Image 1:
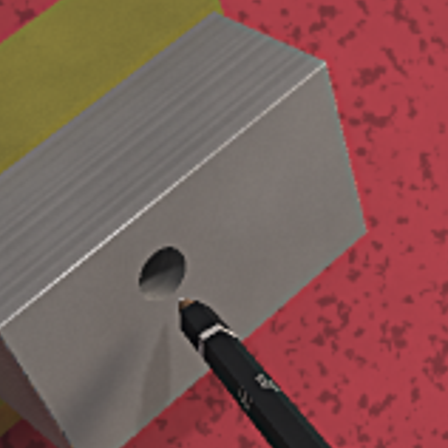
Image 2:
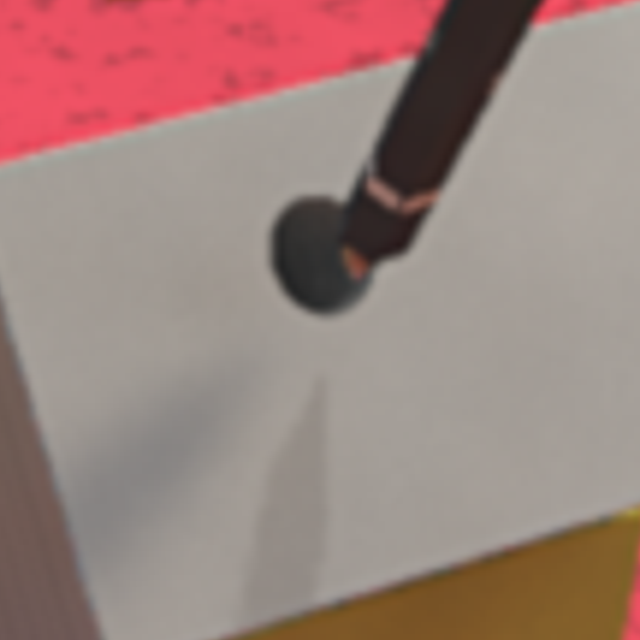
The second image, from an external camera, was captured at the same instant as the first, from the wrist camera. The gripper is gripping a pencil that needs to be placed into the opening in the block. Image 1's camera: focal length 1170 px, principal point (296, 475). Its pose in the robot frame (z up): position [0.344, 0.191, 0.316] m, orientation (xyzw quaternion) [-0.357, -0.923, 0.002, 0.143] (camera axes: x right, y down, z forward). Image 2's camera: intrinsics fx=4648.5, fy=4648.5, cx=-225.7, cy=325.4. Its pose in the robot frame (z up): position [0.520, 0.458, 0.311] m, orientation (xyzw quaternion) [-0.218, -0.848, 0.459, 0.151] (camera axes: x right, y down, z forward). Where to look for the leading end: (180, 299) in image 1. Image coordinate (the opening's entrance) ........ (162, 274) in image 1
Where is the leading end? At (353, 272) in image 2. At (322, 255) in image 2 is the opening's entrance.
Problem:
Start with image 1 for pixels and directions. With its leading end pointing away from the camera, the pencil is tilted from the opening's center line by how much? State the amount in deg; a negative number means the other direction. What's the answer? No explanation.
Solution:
22
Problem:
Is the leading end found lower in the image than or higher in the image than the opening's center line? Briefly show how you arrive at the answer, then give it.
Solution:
Leading end at (180, 299), opening at (162, 274)
Gap along the axis ≈ 6.1 mm
Pushed straight in, it lands at (162, 287)
Its miss has a component of 11.0 px down in the image
Scale that way ≈ 4.89 px/mm
Offset = 11.0 / 4.89 = 2.2 mm
Answer: Lower
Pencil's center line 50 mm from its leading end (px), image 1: (266, 405)
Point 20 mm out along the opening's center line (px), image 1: (225, 316)
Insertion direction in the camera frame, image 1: [-0.67, -0.50, 0.54]
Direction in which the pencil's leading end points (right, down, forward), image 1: [-0.37, -0.48, 0.80]
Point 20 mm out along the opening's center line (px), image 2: (438, 213)
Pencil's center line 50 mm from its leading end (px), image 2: (471, 45)
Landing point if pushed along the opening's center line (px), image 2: (318, 284)
